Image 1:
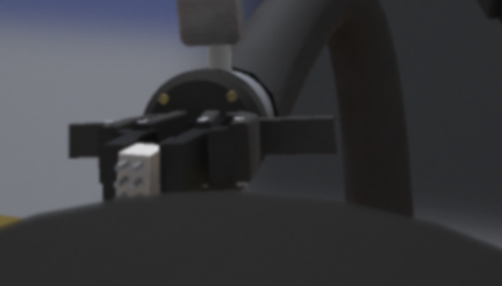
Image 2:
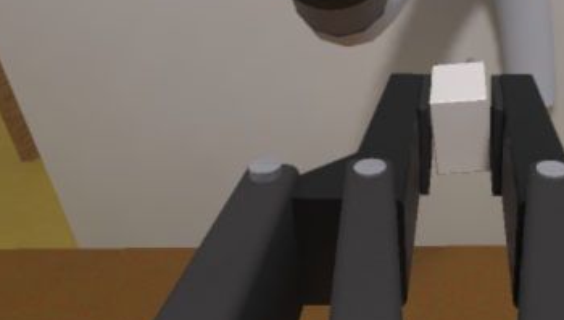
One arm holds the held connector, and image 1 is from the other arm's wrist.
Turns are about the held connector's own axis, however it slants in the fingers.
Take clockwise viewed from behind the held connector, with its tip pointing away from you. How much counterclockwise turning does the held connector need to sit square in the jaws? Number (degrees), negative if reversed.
-5
